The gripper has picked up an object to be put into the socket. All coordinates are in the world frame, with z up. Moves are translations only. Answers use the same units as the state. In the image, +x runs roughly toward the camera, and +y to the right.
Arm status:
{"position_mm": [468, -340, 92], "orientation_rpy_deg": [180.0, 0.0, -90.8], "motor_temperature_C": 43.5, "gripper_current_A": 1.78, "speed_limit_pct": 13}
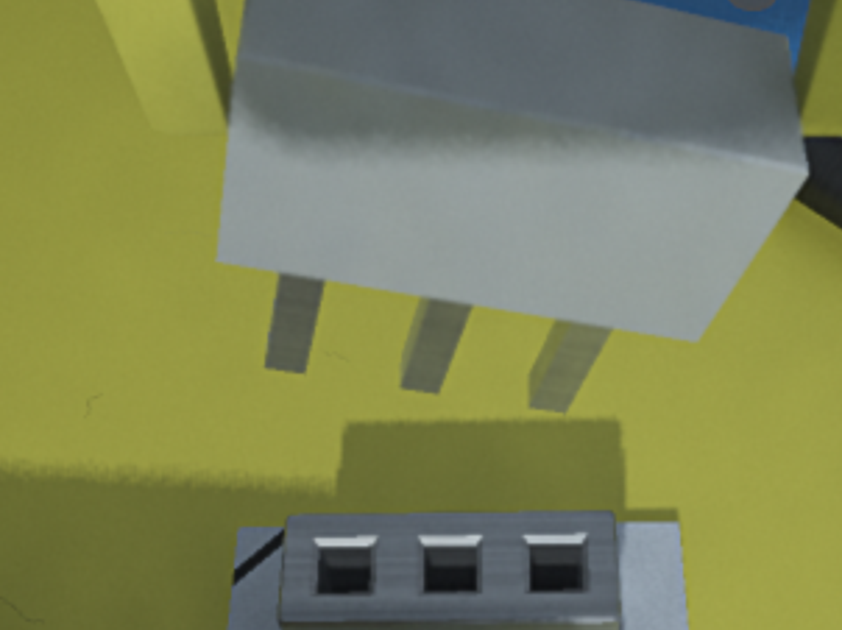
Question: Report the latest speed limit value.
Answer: 13%
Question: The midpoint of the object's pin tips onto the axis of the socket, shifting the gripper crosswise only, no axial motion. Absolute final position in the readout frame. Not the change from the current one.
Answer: [470, -339, 92]
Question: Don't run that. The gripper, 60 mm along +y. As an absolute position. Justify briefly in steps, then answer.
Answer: Now at [468, -340, 92]
Move by [0, 60, 0]
x: 468 + 0 = 468
y: -340 + 60 = -280
z: 92 + 0 = 92
Answer: [468, -280, 92]
